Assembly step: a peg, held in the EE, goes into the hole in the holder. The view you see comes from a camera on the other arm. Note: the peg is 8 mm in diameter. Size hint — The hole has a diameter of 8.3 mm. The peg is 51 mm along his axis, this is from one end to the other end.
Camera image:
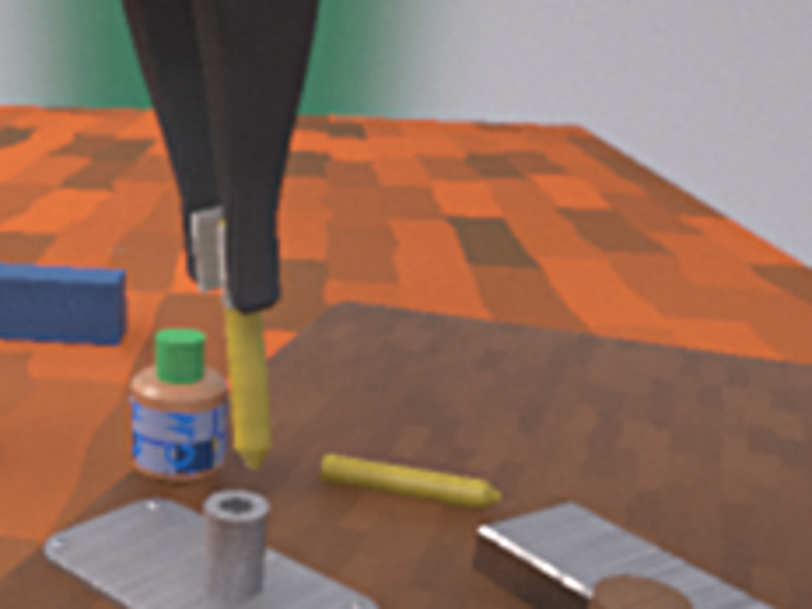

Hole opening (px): (236, 505)
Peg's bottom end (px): (255, 468)
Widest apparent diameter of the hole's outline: 36 px
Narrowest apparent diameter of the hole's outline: 16 px
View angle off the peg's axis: 79°
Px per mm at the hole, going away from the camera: 2.0
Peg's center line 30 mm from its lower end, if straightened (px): (263, 333)
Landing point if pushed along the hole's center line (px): (252, 515)
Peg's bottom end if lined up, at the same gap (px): (239, 459)
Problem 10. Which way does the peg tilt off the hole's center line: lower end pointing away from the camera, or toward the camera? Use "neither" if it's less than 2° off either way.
Toward
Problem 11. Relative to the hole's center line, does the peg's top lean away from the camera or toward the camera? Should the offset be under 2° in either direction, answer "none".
Away
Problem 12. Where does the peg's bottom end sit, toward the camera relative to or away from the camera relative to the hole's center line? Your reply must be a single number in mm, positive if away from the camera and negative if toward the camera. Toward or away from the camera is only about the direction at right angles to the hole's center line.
-4.5
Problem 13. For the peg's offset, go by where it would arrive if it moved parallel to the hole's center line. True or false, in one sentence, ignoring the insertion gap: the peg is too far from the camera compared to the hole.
False, it is not too far from the camera.
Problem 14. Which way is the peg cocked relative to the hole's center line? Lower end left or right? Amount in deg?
Right, 7°
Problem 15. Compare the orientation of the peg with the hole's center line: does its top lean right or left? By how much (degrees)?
Left, 7°
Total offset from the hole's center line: 5.8 mm
